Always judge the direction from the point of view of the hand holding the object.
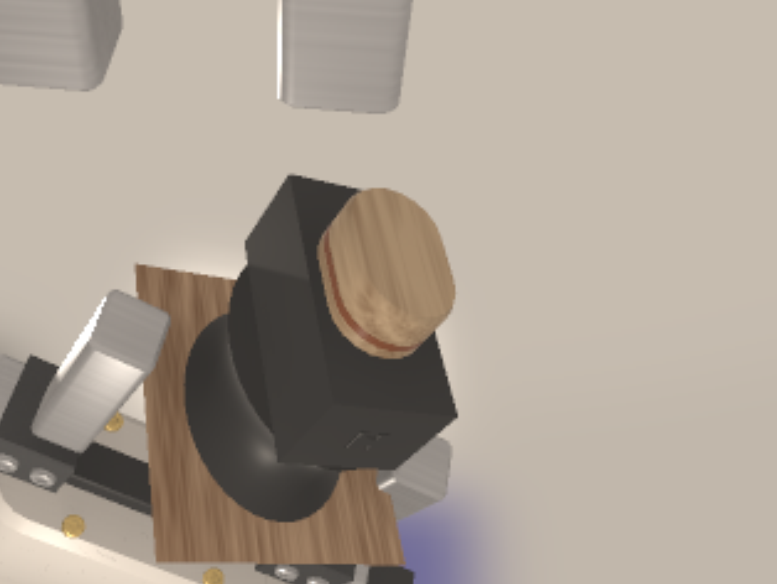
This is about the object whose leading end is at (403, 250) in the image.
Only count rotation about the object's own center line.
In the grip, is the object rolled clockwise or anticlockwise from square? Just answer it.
Clockwise
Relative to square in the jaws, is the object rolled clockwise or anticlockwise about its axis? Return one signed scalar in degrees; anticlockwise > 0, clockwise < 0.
-19
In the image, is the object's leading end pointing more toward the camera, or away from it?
Toward
